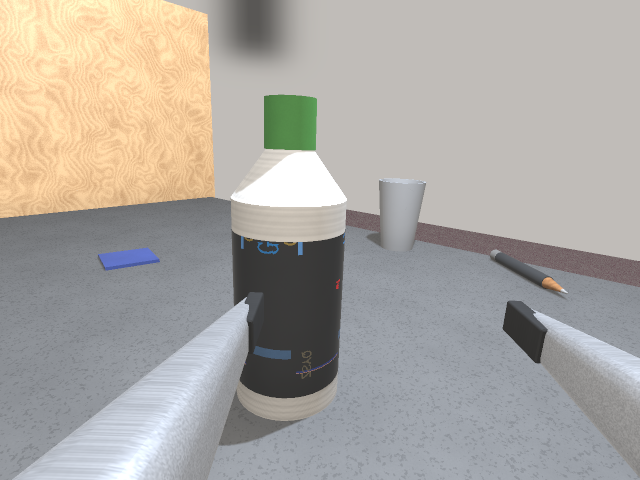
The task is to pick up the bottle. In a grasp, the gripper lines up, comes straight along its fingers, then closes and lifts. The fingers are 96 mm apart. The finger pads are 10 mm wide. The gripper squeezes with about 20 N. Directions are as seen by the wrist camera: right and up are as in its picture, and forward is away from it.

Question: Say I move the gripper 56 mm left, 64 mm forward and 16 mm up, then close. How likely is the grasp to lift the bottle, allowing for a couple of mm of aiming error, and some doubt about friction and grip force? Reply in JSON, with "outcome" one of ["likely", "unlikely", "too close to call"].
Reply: {"outcome": "too close to call"}

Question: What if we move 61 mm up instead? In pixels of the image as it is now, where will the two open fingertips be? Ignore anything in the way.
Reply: [264, 154] and [504, 162]

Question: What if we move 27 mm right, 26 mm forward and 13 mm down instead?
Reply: [329, 323] and [533, 330]

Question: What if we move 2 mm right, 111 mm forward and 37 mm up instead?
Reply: [291, 224] and [428, 229]

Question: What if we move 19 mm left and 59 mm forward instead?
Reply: [245, 287] and [417, 293]
